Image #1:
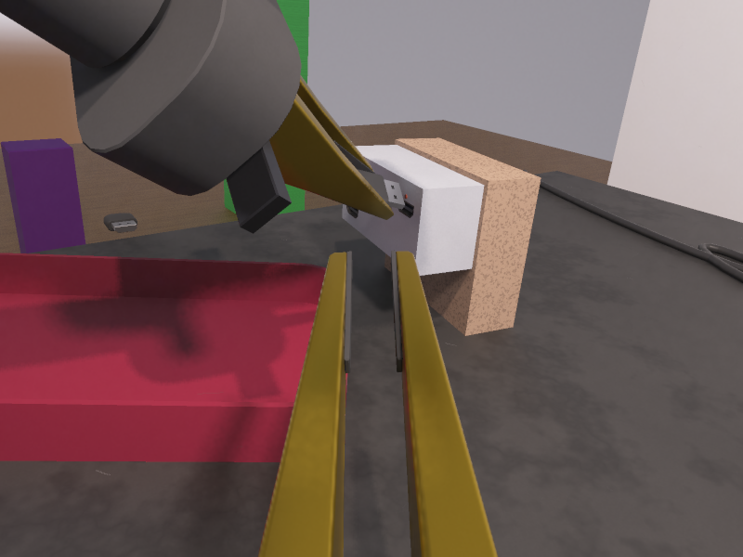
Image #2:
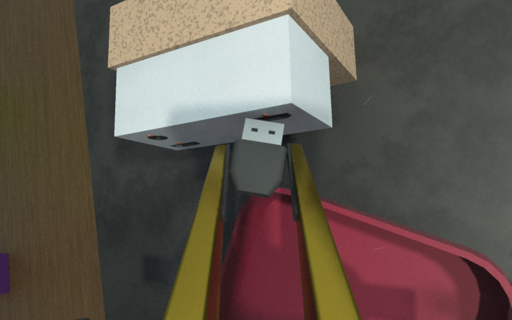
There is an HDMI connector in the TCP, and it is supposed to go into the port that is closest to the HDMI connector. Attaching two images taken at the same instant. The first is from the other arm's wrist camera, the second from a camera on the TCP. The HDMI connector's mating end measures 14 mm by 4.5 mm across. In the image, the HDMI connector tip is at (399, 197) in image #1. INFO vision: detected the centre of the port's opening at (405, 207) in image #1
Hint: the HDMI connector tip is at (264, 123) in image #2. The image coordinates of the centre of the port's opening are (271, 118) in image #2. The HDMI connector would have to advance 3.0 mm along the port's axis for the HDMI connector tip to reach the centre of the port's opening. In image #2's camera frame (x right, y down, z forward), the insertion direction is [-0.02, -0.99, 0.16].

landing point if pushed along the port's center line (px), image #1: (405, 197)
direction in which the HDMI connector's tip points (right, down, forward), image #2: [0.17, -0.93, 0.34]
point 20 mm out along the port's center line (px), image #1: (365, 211)
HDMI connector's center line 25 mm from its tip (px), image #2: (253, 188)

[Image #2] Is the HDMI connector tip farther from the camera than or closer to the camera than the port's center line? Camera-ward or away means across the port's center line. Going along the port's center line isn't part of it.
closer

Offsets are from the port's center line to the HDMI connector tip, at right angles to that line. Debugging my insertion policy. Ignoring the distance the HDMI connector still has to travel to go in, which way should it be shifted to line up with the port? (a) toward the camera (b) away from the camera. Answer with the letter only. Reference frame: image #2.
b

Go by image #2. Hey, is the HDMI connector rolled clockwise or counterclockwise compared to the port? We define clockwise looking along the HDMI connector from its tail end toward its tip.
clockwise

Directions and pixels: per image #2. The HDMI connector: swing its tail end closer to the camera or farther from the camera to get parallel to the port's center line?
farther

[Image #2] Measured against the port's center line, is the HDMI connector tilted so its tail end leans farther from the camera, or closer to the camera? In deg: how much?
closer, 11 deg
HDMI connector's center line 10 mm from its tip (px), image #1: (380, 192)

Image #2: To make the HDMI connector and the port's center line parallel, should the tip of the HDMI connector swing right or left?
left
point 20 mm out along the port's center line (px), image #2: (273, 170)
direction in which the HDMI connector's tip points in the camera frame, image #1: [0.89, 0.15, 0.44]
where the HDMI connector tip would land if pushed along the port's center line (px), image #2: (264, 115)
